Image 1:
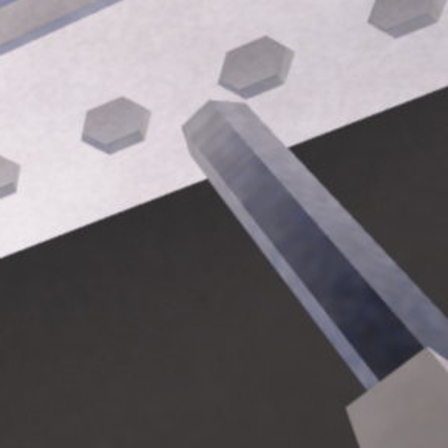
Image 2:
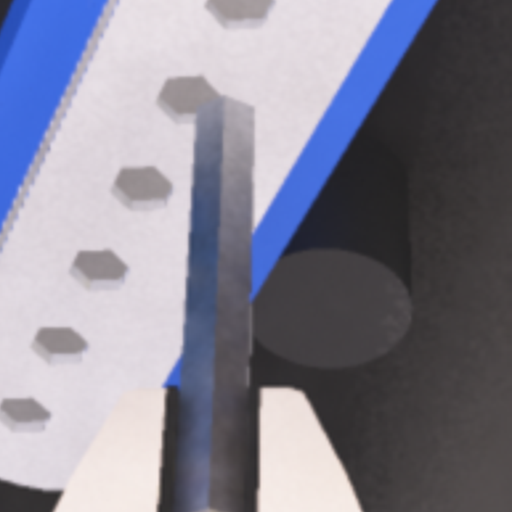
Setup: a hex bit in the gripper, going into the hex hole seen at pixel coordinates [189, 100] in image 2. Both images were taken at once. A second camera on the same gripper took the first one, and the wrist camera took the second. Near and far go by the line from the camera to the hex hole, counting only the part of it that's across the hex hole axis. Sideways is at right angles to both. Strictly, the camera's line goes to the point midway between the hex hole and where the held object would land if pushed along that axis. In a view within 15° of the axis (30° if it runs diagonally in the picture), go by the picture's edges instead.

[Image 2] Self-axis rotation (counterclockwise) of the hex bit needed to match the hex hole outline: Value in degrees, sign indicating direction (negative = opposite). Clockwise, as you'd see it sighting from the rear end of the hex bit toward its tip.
-24
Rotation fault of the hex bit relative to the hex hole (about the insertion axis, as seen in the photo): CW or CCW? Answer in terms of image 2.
CCW
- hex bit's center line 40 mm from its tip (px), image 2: x=212, y=457
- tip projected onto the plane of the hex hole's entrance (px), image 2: x=231, y=66
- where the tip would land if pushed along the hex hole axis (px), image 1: x=185, y=77
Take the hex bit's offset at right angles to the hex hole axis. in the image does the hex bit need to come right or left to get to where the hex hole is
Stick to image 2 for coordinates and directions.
left
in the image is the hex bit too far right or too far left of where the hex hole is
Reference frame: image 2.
too far right
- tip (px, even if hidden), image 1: x=215, y=127
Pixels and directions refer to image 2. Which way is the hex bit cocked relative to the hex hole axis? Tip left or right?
left
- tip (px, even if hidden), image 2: x=225, y=115
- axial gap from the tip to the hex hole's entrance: 8 mm
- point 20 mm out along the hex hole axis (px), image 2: x=170, y=228
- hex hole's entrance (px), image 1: x=255, y=68
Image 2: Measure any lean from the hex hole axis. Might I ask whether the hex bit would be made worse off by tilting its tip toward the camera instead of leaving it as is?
Yes
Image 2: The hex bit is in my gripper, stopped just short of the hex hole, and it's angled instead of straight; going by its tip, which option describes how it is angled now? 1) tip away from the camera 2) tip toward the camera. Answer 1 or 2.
2
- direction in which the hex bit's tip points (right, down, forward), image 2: [0.00, -0.67, 0.74]
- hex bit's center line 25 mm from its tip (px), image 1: x=368, y=310
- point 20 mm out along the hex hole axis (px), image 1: x=354, y=204
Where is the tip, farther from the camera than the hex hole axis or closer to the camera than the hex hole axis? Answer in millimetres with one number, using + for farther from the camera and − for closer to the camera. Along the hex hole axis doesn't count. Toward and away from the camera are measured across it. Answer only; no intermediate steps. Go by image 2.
-5
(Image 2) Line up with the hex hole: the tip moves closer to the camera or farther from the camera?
farther
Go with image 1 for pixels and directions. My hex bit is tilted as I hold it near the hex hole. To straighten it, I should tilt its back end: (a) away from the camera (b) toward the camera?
a
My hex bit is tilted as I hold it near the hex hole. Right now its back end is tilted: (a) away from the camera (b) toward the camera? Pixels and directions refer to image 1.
b
